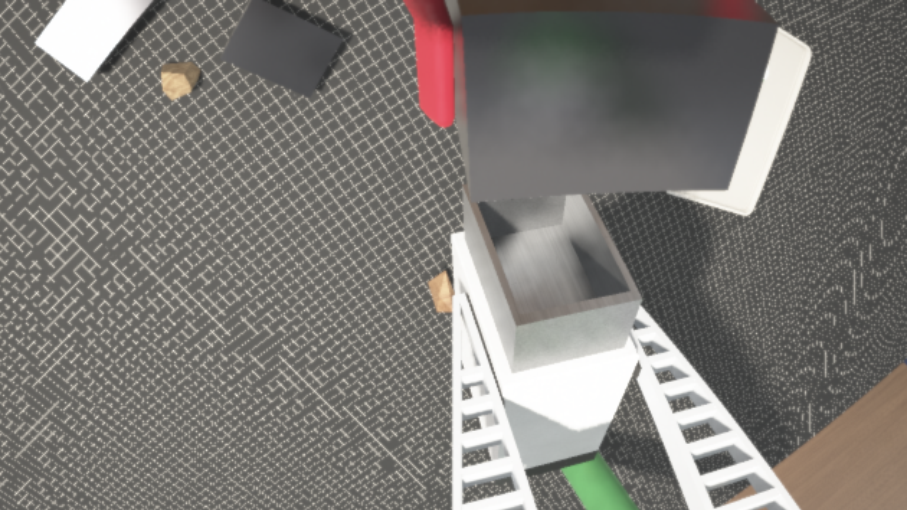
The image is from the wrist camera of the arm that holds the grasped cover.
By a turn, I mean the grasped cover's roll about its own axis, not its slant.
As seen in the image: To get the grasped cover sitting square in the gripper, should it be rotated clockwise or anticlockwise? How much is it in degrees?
30° anticlockwise
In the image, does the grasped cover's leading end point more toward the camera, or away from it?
Away
